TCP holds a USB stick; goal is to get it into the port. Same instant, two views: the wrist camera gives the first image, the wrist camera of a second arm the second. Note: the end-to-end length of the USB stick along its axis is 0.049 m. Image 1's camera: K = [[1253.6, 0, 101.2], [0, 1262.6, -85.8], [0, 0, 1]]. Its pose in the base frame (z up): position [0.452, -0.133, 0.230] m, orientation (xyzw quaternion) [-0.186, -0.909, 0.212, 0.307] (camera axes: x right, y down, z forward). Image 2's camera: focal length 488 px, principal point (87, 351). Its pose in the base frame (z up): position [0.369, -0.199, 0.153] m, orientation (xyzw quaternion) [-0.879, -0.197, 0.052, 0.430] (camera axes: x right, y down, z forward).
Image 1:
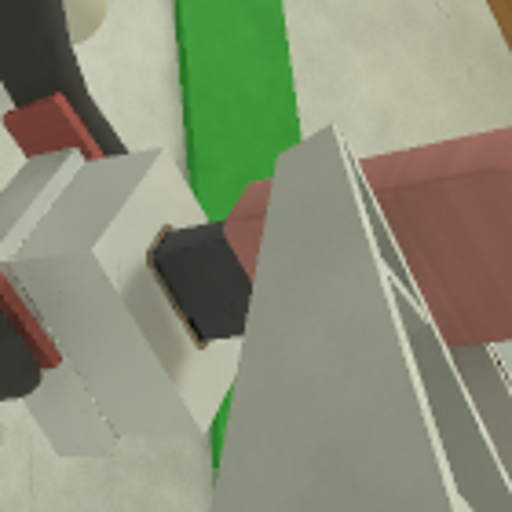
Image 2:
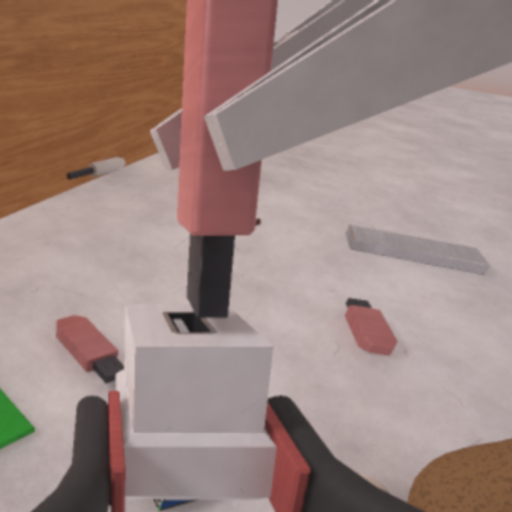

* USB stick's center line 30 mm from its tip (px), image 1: (423, 248)
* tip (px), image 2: (205, 307)
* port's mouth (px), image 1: (184, 286)
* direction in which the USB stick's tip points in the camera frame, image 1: [-0.72, 0.30, 0.62]
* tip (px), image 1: (187, 285)
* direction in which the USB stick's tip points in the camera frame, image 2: [0.02, 0.94, 0.35]

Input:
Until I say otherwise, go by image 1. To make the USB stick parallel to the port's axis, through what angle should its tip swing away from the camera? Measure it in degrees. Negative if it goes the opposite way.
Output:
-1
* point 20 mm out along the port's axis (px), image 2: (194, 190)
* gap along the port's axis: 2.8 mm

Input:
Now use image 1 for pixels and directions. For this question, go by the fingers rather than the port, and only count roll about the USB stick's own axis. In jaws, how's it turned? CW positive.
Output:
+13°

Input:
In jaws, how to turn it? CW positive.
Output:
-13°
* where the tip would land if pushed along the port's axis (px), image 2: (204, 325)
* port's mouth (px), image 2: (187, 321)
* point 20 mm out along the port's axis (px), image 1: (332, 270)

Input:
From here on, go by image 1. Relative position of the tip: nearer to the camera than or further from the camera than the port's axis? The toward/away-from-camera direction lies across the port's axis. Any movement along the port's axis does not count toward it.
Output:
nearer
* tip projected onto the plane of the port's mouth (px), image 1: (168, 287)

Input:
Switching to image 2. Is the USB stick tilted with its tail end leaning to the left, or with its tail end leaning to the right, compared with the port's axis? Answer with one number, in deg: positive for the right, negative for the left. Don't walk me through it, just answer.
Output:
0
